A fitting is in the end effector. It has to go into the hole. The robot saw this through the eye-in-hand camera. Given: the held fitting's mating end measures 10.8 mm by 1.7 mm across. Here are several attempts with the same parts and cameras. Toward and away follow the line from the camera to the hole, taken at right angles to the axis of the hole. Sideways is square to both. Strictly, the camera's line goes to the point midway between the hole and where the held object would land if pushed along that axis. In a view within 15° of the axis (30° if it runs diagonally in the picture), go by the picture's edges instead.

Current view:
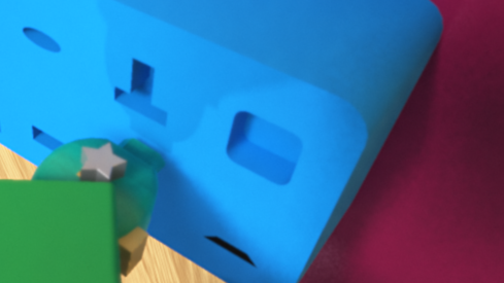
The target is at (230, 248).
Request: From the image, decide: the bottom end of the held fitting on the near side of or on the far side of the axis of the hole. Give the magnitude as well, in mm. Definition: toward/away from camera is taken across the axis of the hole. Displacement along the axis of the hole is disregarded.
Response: near side, 9.9 mm

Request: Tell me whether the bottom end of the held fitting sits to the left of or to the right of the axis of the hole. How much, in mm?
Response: left, 27.6 mm

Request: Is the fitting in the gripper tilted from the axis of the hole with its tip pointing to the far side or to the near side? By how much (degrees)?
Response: 0°

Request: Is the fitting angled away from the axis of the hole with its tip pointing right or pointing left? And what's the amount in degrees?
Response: 0°

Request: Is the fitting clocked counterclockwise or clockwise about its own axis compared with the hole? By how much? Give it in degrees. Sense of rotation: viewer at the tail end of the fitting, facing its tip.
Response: clockwise, 5°

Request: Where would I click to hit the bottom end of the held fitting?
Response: (146, 148)

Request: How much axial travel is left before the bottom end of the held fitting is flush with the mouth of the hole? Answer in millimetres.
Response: 1.5 mm

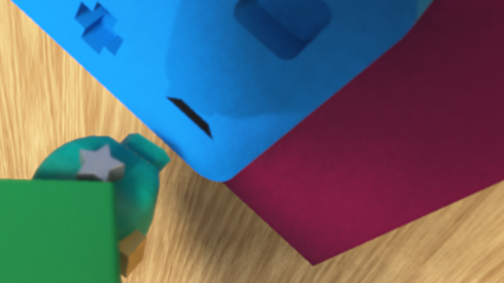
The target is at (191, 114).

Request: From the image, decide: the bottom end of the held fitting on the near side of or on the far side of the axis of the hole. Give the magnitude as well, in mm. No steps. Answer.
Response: far side, 6.2 mm

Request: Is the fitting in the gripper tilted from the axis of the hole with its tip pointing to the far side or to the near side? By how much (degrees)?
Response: near side, 5°

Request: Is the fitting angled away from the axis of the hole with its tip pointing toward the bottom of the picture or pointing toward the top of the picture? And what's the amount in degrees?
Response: 0°

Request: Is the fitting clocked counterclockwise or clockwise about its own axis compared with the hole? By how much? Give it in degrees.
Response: counterclockwise, 18°

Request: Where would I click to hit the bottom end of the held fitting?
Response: (150, 143)

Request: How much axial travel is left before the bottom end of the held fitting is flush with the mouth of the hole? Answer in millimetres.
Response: 7.9 mm

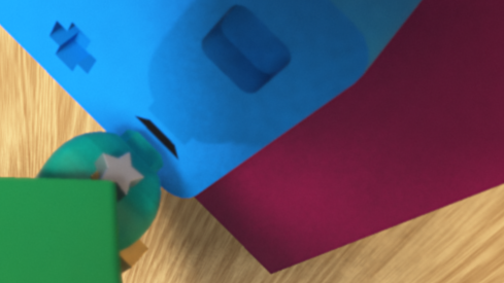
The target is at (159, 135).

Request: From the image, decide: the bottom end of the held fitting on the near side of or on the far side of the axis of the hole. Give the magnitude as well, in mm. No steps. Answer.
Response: 0.0 mm

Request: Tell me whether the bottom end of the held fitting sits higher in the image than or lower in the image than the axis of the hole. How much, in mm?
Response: higher, 0.2 mm

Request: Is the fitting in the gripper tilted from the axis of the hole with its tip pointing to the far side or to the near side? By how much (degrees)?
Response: 0°

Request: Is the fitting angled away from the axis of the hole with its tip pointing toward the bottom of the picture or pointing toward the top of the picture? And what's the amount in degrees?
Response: 0°

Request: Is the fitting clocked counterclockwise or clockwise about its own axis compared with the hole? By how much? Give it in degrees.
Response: 0°

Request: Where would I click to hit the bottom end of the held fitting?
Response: (147, 145)

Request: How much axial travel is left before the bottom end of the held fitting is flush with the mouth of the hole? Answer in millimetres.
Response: 4.0 mm

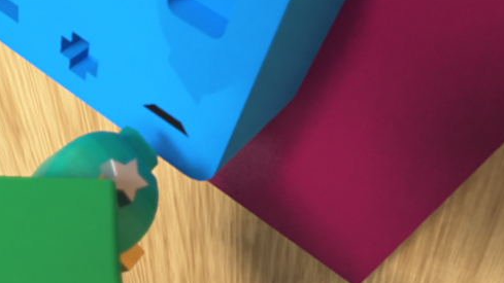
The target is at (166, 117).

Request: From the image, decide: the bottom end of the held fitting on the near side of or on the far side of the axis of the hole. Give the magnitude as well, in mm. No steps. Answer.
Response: near side, 1.9 mm

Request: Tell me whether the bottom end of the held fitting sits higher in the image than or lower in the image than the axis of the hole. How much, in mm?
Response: lower, 1.3 mm

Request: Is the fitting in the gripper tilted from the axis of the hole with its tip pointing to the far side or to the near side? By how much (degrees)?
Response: far side, 2°

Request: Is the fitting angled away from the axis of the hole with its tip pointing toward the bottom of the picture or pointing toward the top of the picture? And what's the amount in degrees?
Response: up, 5°

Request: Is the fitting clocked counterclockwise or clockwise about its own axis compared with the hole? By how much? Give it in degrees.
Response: clockwise, 30°

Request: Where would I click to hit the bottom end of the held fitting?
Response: (144, 143)

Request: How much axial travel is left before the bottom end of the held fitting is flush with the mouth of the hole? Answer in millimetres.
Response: 10.3 mm

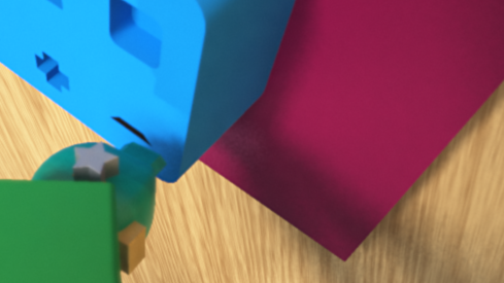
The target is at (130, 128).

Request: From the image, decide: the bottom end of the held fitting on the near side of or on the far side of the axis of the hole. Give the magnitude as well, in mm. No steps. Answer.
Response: near side, 13.7 mm

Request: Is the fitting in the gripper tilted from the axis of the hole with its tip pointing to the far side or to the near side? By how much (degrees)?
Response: far side, 10°

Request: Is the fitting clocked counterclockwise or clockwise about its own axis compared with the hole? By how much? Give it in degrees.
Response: counterclockwise, 9°

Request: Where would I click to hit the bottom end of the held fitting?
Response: (146, 150)

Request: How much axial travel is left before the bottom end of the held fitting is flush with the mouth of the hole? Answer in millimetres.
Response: 7.8 mm

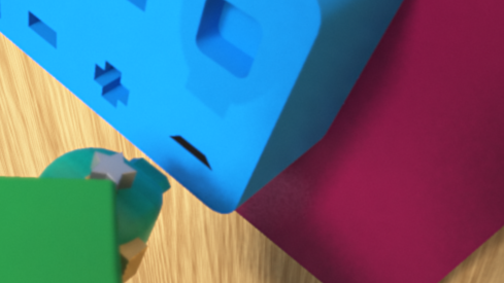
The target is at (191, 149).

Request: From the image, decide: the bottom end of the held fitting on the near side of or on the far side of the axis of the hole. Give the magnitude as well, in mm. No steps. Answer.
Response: near side, 1.7 mm

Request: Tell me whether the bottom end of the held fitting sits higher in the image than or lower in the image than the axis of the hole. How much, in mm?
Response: higher, 1.2 mm

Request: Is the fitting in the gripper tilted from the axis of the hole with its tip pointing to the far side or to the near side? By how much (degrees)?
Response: far side, 9°

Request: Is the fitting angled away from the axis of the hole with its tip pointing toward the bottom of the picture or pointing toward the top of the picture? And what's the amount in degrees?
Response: down, 1°

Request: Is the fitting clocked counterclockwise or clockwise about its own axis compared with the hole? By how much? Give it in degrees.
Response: clockwise, 1°

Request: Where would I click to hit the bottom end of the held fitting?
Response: (154, 169)

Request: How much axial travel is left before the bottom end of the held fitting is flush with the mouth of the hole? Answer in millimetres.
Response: 12.2 mm

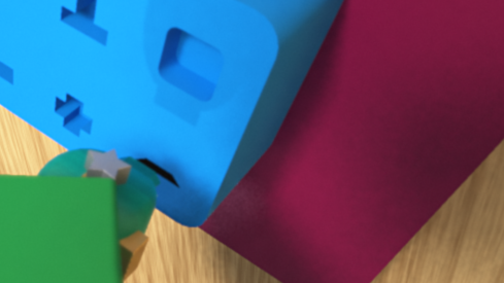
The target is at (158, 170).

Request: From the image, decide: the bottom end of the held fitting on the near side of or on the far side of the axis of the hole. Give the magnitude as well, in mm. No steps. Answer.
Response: near side, 8.3 mm

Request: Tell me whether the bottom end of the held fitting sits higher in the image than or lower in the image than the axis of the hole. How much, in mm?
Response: higher, 3.1 mm

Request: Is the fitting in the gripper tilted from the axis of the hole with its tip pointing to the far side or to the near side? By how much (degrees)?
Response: far side, 7°

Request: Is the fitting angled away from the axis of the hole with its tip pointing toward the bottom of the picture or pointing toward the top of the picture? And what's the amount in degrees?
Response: down, 3°

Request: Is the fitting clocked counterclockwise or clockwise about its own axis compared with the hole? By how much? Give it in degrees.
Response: 0°

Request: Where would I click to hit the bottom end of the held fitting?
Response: (142, 166)

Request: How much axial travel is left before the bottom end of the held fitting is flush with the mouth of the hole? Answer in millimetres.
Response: 9.4 mm

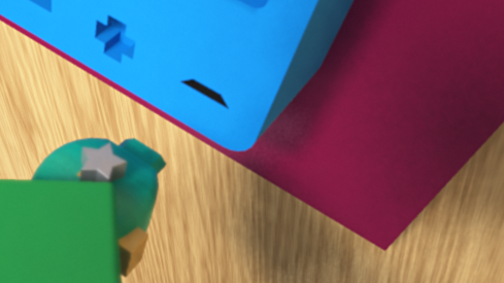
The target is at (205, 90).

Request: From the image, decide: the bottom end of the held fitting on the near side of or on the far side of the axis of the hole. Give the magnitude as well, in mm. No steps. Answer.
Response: 0.0 mm

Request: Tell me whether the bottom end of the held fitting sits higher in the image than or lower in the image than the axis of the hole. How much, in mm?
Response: 0.0 mm

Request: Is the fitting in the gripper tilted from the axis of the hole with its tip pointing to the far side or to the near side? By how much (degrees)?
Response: 0°

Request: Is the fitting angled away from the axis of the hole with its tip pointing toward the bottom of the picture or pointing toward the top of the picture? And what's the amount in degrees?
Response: 0°

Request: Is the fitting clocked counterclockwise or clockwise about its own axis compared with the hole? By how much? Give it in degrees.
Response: 0°

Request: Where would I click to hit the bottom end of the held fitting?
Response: (146, 148)

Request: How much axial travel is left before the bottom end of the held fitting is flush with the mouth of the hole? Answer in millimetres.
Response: 23.4 mm
